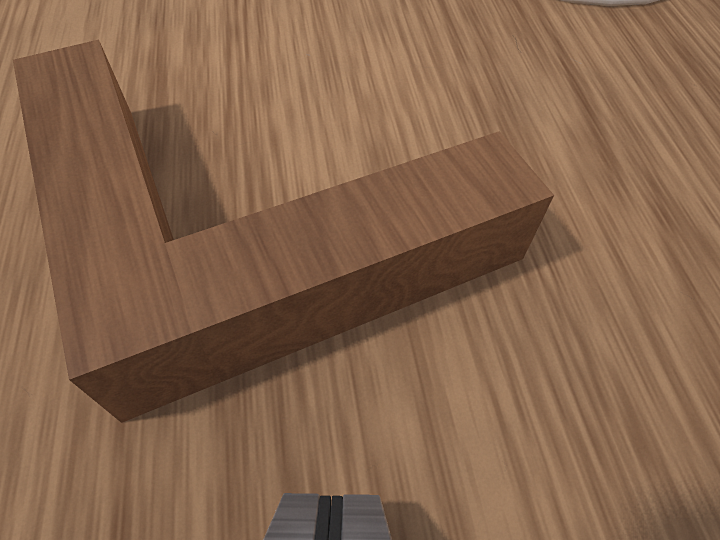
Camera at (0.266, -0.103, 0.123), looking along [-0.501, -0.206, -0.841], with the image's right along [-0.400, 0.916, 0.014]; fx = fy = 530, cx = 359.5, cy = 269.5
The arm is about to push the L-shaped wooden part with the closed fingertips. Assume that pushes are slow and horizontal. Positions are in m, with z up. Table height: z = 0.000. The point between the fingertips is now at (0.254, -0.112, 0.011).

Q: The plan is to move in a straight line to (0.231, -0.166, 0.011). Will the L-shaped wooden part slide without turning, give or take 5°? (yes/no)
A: no
